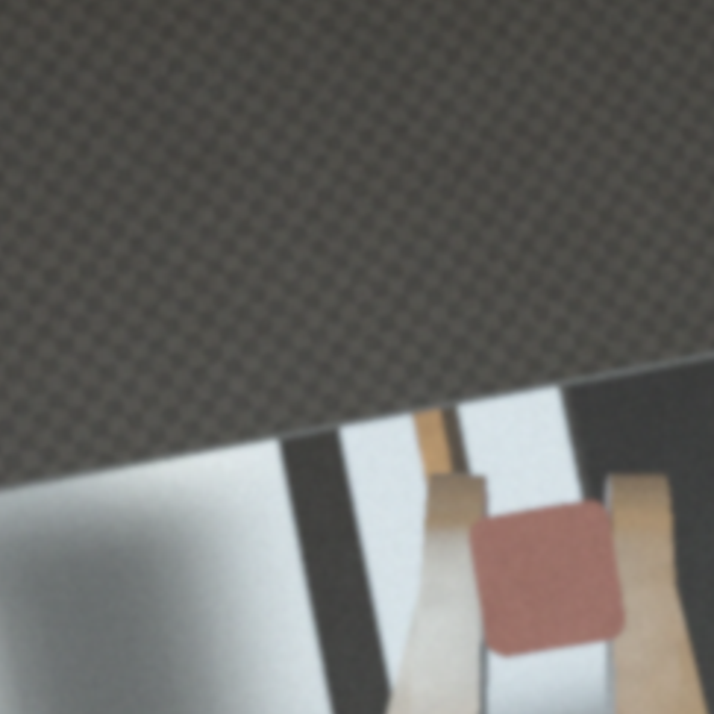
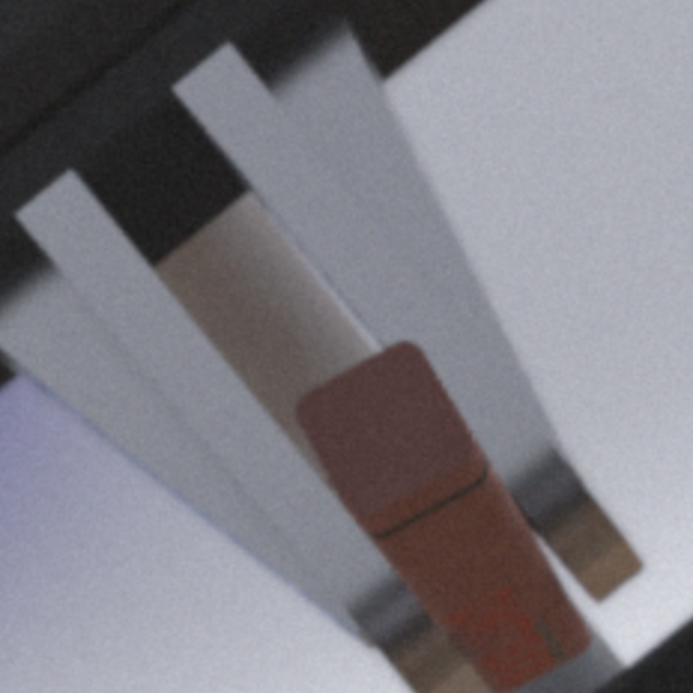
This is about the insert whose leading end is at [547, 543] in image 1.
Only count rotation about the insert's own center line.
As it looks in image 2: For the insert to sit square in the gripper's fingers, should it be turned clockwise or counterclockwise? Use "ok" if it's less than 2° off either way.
Counterclockwise

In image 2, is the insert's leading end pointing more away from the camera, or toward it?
Toward

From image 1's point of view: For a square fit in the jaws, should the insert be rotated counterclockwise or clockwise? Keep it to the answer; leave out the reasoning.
Clockwise
